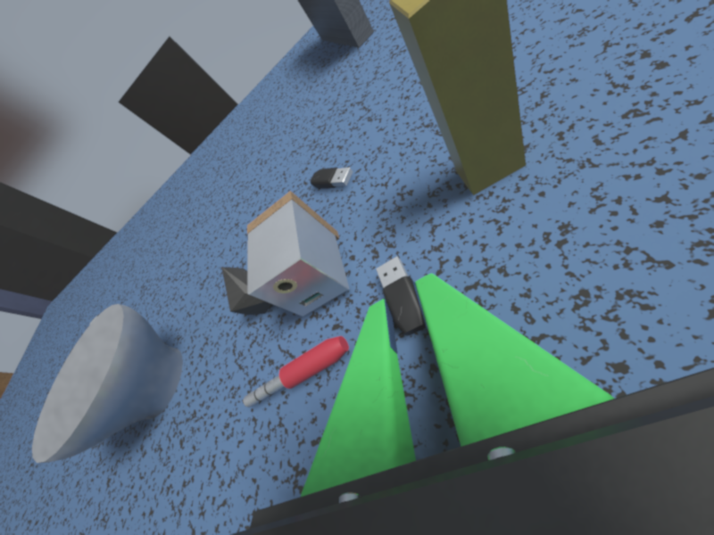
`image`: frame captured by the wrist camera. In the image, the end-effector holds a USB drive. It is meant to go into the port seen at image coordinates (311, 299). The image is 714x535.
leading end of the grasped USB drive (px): (388, 264)
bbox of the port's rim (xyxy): [298, 291, 323, 306]

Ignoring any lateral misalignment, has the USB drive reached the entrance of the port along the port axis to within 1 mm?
yes
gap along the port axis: 0.3 mm
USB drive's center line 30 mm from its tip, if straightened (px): (410, 318)
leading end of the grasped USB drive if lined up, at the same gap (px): (311, 299)
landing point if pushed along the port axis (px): (388, 263)

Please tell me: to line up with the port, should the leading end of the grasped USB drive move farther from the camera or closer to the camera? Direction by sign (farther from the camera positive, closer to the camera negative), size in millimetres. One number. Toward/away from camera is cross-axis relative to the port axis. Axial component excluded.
12.2

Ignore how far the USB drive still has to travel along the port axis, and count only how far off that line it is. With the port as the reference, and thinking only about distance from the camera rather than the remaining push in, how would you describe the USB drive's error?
Closer to the camera than the target

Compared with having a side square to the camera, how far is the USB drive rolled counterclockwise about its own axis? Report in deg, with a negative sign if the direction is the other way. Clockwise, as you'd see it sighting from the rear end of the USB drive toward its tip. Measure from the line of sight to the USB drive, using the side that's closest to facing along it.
14.6

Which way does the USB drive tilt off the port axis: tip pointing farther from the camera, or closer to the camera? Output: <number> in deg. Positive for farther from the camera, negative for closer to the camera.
-3.0

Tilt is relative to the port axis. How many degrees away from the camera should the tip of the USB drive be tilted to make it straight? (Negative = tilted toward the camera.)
3.0°
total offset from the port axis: 43.3 mm
